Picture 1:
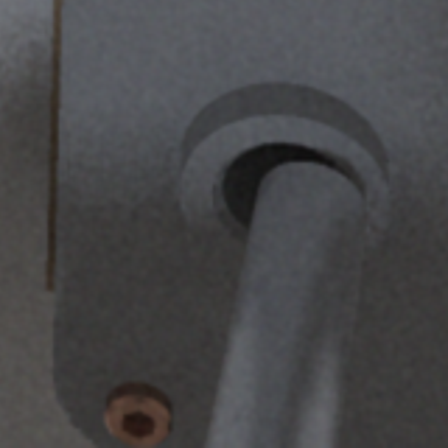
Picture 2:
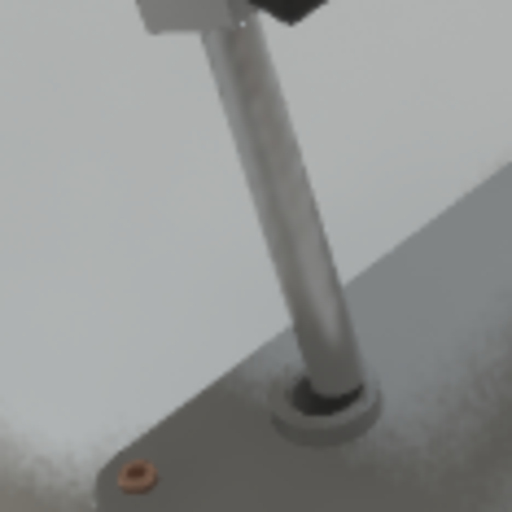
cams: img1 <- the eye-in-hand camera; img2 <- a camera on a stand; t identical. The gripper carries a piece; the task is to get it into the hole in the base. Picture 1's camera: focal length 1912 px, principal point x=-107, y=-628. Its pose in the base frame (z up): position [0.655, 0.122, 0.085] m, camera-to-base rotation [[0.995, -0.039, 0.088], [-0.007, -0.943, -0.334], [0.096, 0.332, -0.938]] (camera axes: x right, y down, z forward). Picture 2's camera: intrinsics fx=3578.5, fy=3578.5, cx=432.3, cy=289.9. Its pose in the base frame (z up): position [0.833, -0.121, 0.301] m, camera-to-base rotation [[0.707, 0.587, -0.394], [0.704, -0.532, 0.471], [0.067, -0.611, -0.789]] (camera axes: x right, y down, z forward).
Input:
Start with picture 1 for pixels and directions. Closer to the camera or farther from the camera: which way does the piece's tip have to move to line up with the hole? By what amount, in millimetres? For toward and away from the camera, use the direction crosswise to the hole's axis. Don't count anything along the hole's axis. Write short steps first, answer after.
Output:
Picture 1: leading end at x=312, y=207, hole at x=284, y=200
Picture 2: leading end at x=339, y=377, hole at x=323, y=389
Let g be the gap along the axis, d the offset away from picture 1's camera, and s the offset to the right in picture 1
s ≈ 1.5 mm
In picture 1 it looks 0.3 mm out along the axis: 0.67 g + 0.74 d - 0.01 s = 0.3
In picture 2 it looks 0.9 mm out along the axis: 0.74 g - 0.45 d - 0.51 s = 0.9
Solving: g = 1.6 mm, d = -1.0 mm
Answer: farther, 1.0 mm

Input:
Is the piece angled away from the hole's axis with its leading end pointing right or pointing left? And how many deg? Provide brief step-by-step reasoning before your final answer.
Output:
Leading end at x=312, y=207
10 mm back along its center line: x=288, y=346
If it were straight, that would be at x=319, y=351
The difference has a component of 30.6 px left
At about 20.07 px/mm, that's 30.6 / 20.07 = 1.5 mm
Its rear end leans asin(1.5 / 10) = 9° that way, so its leading end points right
Answer: right, 9°

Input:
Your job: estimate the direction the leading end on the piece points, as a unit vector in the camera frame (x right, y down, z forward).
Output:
[0.32, -0.32, 0.89]

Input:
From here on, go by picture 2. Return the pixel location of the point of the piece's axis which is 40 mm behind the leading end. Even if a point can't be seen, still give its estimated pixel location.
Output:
x=239, y=56

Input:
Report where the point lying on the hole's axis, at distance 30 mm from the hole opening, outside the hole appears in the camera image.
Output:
x=281, y=168

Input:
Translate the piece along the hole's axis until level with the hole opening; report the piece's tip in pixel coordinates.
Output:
x=341, y=388

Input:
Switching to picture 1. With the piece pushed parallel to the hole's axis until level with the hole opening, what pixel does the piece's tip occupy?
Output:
x=311, y=186
